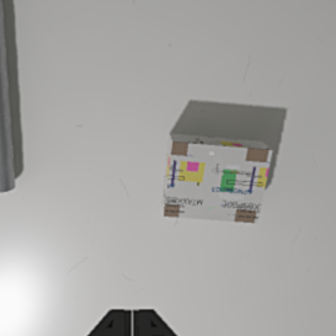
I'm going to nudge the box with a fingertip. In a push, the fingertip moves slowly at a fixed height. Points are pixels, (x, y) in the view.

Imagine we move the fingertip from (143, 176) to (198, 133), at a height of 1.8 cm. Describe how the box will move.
It slides, and turns clockwise by about 35° (seen from above).
